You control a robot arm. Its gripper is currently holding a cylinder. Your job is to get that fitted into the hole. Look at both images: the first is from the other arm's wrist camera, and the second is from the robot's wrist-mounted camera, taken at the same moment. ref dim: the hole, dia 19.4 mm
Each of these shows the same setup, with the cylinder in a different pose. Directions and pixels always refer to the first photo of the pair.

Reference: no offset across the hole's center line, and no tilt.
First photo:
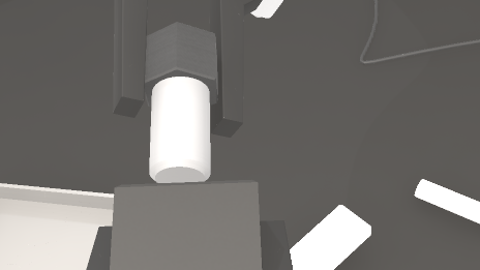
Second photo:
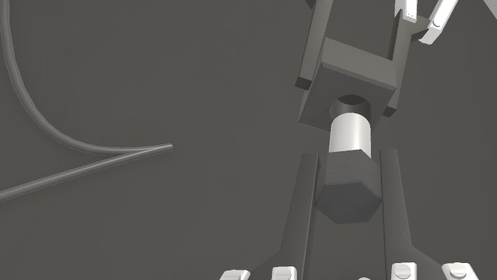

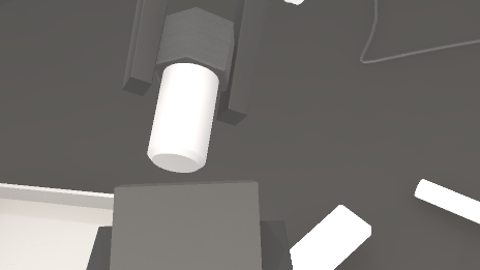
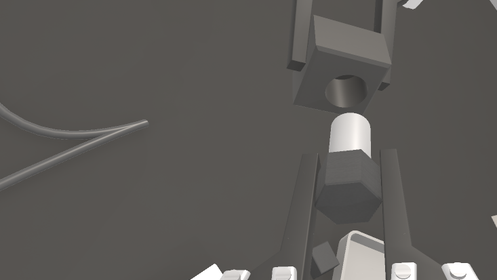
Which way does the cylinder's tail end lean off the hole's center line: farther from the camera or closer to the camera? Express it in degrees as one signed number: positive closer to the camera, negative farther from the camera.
7

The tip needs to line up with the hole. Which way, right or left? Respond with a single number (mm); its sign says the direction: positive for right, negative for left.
1.3

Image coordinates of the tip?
(175, 163)

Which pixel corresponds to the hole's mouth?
(179, 212)

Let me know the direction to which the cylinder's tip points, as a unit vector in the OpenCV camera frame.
[-0.16, 0.93, -0.33]

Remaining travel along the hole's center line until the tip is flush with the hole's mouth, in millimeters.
17.2 mm

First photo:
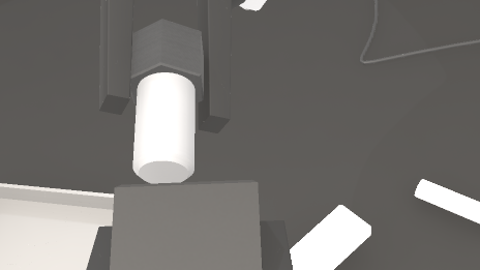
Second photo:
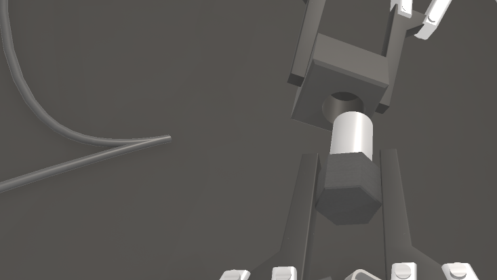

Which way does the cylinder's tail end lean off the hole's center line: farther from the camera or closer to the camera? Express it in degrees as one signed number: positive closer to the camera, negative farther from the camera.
-2

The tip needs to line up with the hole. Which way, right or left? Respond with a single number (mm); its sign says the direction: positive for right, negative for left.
4.5

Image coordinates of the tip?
(163, 173)

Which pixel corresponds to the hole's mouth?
(179, 212)

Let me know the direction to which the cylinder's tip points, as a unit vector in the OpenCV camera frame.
[-0.01, 0.88, -0.47]

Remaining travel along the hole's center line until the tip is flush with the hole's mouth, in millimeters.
10.8 mm

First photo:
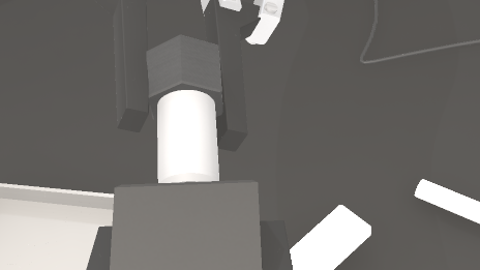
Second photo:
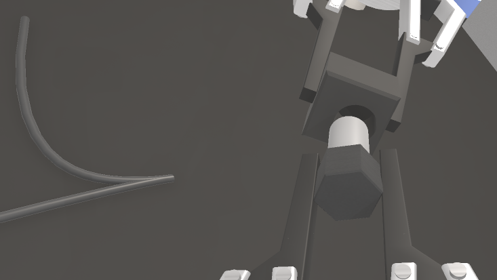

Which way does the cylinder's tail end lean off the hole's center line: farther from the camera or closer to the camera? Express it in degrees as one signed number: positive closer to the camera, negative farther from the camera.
0

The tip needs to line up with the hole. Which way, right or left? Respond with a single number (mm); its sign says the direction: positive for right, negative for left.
-2.5

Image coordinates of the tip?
(189, 192)

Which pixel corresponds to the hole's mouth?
(179, 212)

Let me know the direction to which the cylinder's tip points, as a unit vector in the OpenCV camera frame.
[0.03, 0.90, -0.44]

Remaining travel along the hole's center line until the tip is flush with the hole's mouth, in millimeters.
6.3 mm
